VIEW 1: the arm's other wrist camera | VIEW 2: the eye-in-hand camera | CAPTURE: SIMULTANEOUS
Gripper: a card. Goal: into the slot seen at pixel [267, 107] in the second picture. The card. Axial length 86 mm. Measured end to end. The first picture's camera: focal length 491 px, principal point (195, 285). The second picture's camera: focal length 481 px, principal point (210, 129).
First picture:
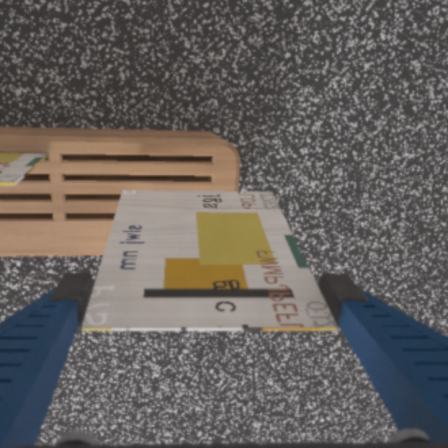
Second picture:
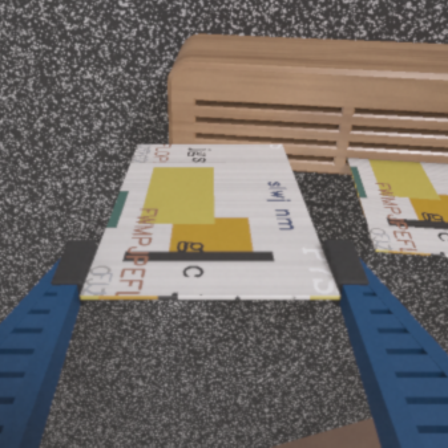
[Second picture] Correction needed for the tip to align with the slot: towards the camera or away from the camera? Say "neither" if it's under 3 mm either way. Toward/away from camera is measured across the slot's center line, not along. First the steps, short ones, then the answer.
The second picture: tip at (210, 145), slot at (267, 107)
The first picture: tip at (197, 191), slot at (139, 216)
Let g be the gap along the axis, d the offset away from the second picture's camera, and s the offset to the right in the second picture
s ≈ -20.5 mm
In the second picture it looks 13.4 mm out along the axis: 0.43 g + 0.9 d + 0.12 s = 13.4
In the first picture it looks -7.6 mm out along the axis: 0.24 g - 0.97 d - 0.09 s = -7.6
Solving: g = 10.9 mm, d = 12.4 mm
Final answer: Towards
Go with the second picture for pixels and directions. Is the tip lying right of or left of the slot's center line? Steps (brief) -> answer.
Tip at (210, 145), slot at (267, 107)
Gap along the axis ≈ 10.8 mm
Pushed straight in, it lands at (212, 131)
Its miss has a component of 52.8 px left
Scale that way ≈ 2.58 px/mm
Offset = 52.8 / 2.58 = 20.5 mm
Final answer: Left
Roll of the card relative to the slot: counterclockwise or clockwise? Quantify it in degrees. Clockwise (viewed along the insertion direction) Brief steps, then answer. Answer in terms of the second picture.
Across its tip, its midline runs from (141, 145) to (278, 145)
Matched to the slot, that would run from (141, 143) to (278, 146)
So it's rolled about 1° counterclockwise
Final answer: 1° counterclockwise
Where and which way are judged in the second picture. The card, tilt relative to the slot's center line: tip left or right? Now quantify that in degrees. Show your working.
Tip at (210, 145)
50 mm back along its center line: (210, 211)
If it were straight, that would be at (193, 231)
The difference has a component of 15.0 px right
At about 3.55 px/mm, that's 15.0 / 3.55 = 4.2 mm
Its back end leans asin(4.2 / 50) = 5° that way, so its tip points left
Final answer: 5° left
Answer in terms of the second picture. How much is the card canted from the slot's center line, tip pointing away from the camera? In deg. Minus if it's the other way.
8
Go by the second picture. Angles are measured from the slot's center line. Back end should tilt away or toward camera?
away
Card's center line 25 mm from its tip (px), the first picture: (200, 218)
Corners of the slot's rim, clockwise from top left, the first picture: (65, 213), (210, 213), (210, 219), (66, 219)
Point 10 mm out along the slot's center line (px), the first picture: (140, 223)
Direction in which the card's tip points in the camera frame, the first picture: [-0.03, -0.50, 0.86]
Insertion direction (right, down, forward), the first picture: [-0.12, -0.38, 0.92]
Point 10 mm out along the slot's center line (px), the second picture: (268, 119)
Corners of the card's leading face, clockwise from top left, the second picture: (141, 144), (278, 144), (278, 146), (141, 146)
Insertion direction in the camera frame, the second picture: [0.09, -0.47, 0.88]
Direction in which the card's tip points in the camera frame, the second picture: [0.00, -0.34, 0.94]
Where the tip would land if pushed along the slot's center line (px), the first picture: (194, 186)
